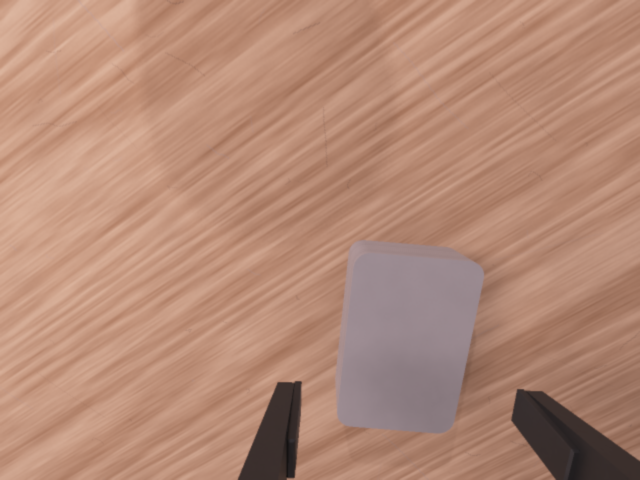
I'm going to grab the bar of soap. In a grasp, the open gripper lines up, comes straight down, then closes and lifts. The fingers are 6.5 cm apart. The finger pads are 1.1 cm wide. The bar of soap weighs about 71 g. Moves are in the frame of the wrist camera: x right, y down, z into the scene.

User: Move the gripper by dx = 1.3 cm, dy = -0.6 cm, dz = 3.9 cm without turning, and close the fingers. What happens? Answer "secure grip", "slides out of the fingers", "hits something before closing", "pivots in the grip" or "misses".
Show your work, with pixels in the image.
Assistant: Open fingertips: (335, 337) and (486, 342)
Their height above the table: 1.5 cm
Way in: clear.
The fingers overlap it by 0.8 cm from their tips.
Width at the pads: 5.0 cm
Once gripped, the pads press on it head-on.
Weight: about 71 g
Center of mass: (399, 334), 0.0 cm horizontally from the middle of where it's gripped
The pads can hold that.
Answer: secure grip

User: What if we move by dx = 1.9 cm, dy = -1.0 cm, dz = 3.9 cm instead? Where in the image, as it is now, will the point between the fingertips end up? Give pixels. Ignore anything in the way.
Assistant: (425, 331)

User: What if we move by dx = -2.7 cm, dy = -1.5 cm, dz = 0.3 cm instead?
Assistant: (318, 348)

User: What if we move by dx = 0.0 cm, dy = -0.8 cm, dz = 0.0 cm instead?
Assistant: (407, 373)

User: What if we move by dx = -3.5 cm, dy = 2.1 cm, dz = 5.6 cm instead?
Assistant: (303, 384)

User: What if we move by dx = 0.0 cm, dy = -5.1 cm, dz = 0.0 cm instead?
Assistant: (407, 233)
